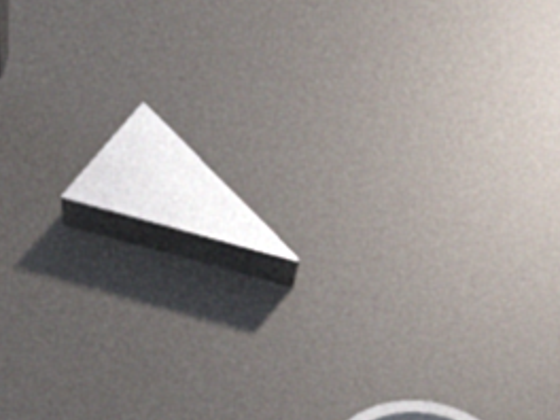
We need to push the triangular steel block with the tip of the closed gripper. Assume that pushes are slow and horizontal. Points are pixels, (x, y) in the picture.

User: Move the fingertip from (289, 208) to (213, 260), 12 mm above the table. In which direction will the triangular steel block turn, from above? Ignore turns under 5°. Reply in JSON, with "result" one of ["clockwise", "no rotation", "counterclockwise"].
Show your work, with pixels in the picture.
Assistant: In the picture, it goes mostly left.
The center of mass is at (165, 199). Projected to the push's height, it's at (166, 195).
The push's line passes below the center of mass.
Pushing left, below the center of mass, turns it clockwise.
Answer: {"result": "clockwise"}
